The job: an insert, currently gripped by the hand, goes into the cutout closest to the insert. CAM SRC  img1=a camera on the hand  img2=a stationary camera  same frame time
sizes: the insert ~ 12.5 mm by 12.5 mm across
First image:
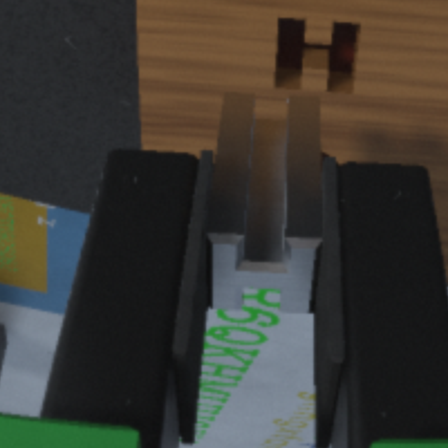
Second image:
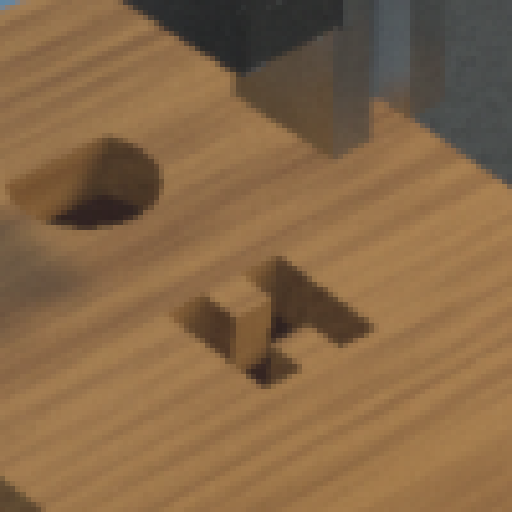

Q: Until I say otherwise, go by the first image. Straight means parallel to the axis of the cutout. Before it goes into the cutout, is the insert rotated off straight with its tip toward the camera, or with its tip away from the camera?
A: It's rotated with its tip toward the camera.

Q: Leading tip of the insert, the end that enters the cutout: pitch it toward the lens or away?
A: Away

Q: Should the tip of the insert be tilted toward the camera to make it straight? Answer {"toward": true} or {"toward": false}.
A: {"toward": false}

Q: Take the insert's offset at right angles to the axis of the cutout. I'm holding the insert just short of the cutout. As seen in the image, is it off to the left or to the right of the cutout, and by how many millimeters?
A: To the left, 6.0 mm

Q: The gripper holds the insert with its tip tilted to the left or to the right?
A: The tip is tilted to the left.

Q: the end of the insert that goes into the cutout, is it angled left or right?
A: left

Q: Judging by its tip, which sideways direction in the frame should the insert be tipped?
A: Right
